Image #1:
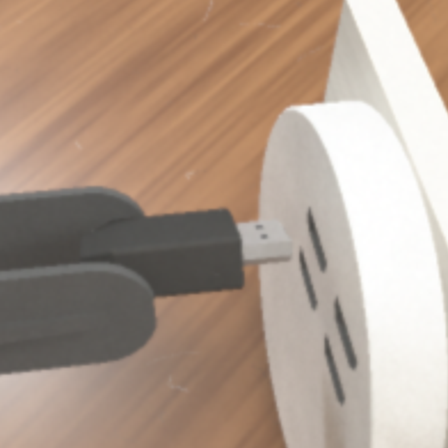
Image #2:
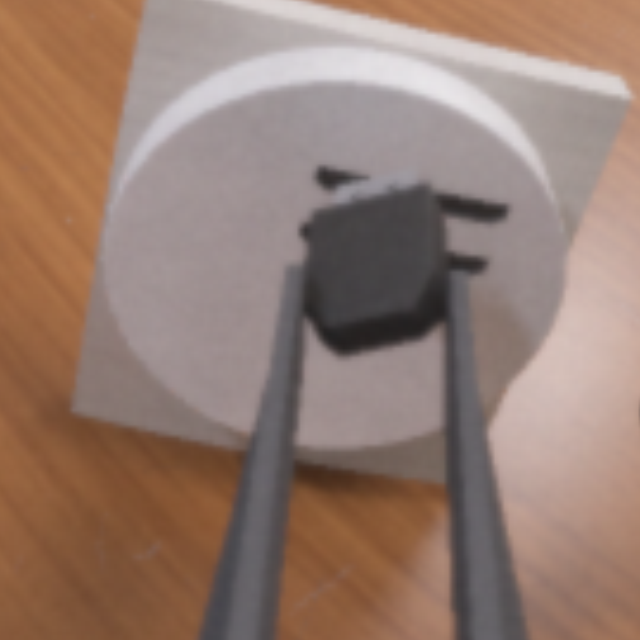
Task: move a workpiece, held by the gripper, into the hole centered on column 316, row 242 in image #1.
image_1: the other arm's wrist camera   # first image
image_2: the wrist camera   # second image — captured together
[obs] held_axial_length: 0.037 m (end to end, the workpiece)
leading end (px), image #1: (285, 241)
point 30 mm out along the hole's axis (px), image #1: (160, 258)
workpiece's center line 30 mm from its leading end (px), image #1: (122, 258)
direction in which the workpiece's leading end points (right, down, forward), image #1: [0.99, -0.10, 0.01]
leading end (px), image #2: (379, 187)
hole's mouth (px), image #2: (354, 185)
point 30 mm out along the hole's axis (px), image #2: (357, 287)
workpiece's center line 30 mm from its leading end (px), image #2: (375, 301)
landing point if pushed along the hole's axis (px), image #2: (378, 165)
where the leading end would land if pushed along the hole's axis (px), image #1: (323, 237)
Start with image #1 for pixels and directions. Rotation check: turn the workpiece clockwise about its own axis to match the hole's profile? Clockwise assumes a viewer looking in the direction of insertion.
yes
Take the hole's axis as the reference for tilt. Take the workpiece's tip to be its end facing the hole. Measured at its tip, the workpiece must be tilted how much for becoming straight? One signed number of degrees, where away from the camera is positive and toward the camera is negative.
+4°
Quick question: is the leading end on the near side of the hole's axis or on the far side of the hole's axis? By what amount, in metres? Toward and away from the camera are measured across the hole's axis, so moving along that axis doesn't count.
near side, 0.0058 m
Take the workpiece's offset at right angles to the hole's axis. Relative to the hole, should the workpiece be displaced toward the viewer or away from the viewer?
Away from the viewer
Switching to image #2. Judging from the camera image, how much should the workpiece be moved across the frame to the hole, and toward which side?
4.4 mm toward the left
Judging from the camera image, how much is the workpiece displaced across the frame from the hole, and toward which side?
4.4 mm toward the right
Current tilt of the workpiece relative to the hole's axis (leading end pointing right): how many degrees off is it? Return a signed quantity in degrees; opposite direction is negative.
+4
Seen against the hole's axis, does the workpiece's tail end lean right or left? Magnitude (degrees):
left, 4°
